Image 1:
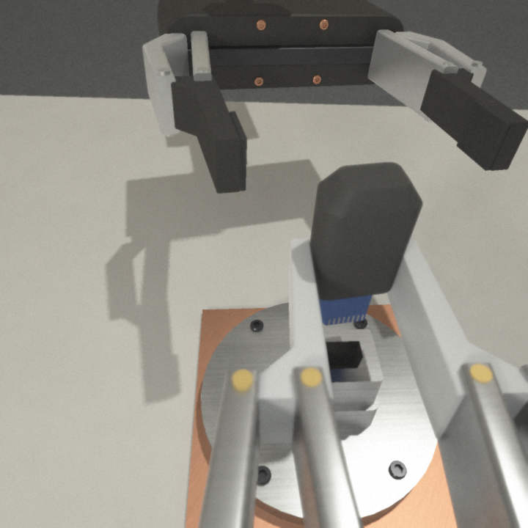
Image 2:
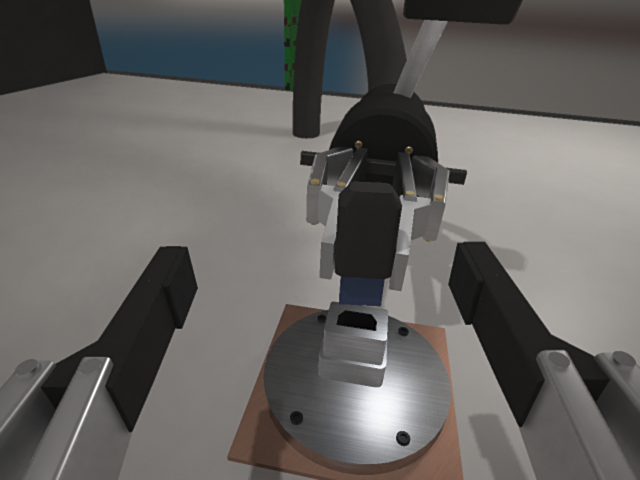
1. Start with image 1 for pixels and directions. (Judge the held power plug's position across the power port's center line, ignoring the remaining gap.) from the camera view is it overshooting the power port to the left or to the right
to the left
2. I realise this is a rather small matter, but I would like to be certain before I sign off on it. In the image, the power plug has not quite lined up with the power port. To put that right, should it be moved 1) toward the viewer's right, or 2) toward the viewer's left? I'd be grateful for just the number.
1
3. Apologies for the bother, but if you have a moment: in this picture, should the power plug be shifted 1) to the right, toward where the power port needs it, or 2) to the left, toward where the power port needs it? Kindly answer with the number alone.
1
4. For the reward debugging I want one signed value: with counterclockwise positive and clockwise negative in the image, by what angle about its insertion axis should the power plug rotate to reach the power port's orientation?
-8°
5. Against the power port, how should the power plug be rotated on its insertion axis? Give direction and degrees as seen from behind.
Clockwise 8°
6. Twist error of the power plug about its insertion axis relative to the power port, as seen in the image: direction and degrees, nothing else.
counterclockwise 8°
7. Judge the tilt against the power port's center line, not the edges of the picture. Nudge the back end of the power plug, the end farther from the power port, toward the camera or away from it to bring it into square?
Away from it
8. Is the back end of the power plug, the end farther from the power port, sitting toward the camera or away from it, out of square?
Toward the camera
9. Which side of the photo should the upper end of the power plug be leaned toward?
The left.
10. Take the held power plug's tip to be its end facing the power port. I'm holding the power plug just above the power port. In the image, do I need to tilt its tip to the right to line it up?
Yes
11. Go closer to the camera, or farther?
Closer.
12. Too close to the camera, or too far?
Too far.
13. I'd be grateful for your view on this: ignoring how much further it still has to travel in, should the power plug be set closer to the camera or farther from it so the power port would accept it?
closer
